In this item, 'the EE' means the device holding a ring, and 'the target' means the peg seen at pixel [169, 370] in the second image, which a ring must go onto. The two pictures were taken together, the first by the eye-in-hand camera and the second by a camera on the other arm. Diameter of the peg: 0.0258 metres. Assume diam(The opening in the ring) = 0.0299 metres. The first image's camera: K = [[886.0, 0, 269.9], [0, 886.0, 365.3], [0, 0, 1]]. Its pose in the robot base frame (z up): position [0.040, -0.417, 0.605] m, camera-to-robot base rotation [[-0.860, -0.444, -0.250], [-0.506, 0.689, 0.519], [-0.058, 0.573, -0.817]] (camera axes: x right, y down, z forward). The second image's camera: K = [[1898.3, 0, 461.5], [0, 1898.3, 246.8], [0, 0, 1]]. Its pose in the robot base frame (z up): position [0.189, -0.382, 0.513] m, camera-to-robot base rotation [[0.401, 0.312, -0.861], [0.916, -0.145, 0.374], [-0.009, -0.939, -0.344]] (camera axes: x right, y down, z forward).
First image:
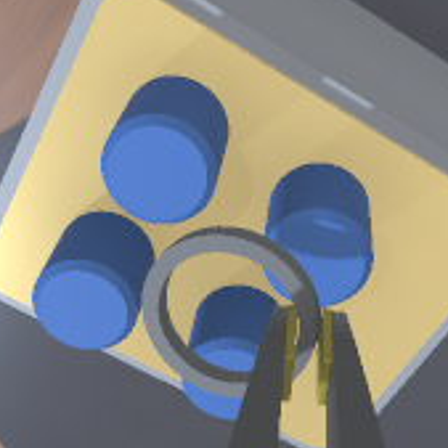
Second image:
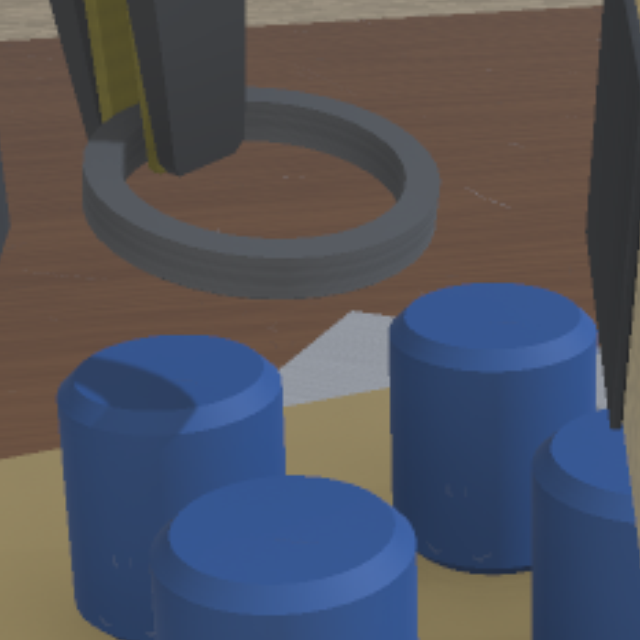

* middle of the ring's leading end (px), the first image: (234, 309)
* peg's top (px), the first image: (317, 263)
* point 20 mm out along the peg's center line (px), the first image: (315, 309)
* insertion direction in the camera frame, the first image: [0.06, -0.57, 0.82]
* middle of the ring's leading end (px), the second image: (260, 207)
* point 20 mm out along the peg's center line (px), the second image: (158, 207)
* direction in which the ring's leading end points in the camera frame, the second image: [-0.12, 0.86, 0.50]
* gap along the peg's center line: 23.7 mm
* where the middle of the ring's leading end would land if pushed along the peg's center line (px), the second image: (270, 411)
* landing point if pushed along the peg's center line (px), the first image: (243, 255)

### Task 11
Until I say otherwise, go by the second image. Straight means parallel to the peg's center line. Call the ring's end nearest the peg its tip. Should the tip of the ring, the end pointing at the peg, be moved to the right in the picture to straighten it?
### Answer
Yes

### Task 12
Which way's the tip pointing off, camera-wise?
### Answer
Away from the camera.

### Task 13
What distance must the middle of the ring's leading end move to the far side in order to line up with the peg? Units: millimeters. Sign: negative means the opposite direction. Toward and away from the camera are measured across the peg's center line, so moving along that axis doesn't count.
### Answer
12.8

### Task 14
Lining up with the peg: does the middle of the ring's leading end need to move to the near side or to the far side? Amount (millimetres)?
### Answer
12.8 mm to the far side

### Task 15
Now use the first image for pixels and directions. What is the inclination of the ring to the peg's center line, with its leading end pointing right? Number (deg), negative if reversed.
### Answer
12

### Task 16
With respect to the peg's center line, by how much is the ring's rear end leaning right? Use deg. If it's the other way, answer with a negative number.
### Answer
-12
